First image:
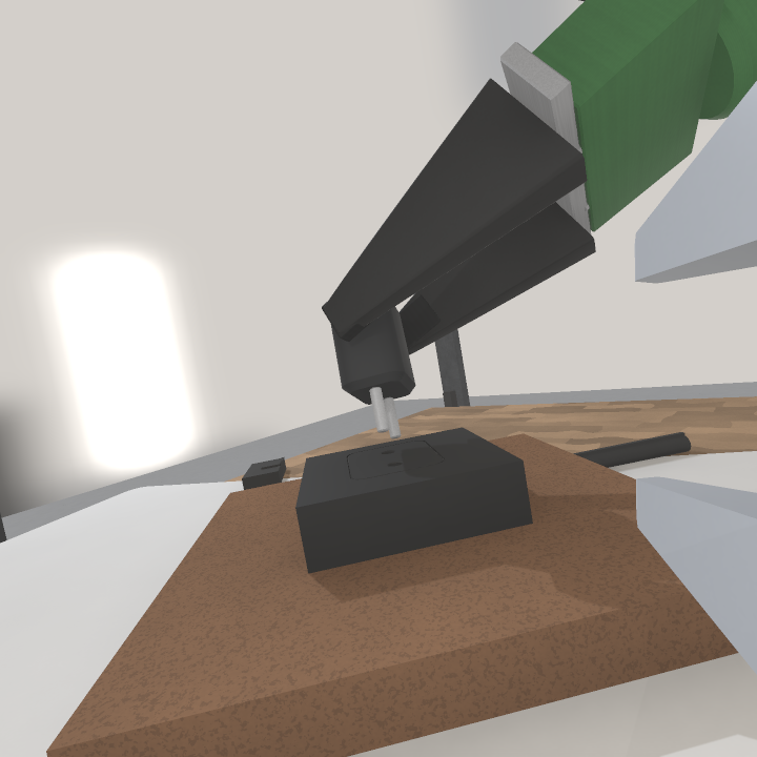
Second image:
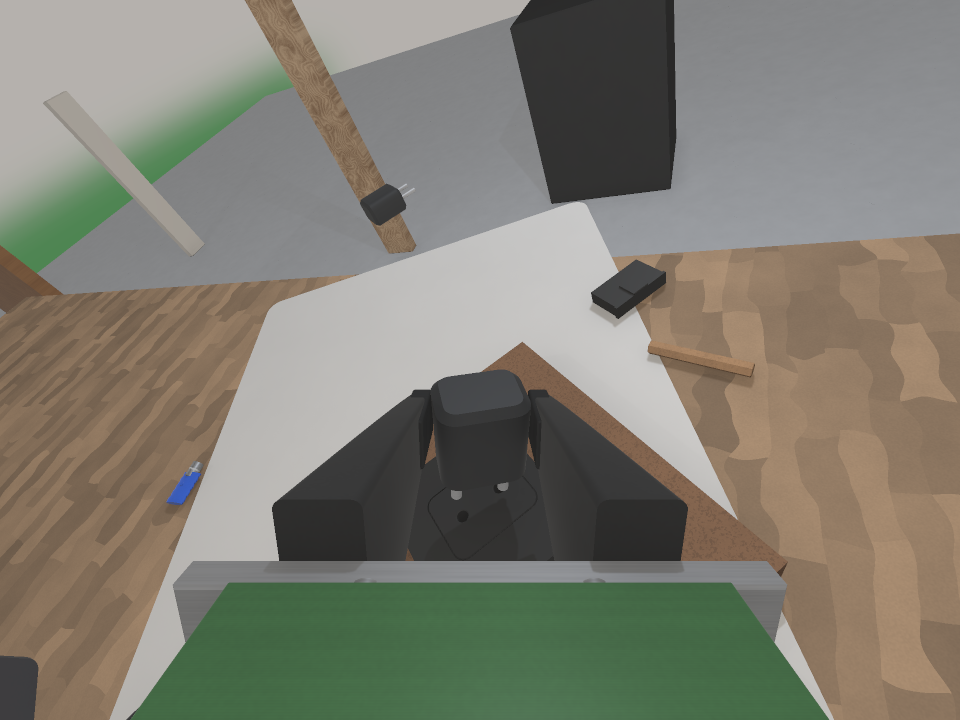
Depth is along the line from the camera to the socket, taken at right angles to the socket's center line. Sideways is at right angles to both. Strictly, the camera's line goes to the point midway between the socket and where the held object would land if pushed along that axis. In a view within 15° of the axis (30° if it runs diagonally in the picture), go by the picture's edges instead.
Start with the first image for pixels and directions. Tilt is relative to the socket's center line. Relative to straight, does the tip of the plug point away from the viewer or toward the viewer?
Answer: toward
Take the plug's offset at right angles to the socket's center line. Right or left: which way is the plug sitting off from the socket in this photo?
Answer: right
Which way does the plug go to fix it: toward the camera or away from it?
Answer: Toward the camera, 2.2 mm.
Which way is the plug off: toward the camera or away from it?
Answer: Away from the camera, 2.2 mm.
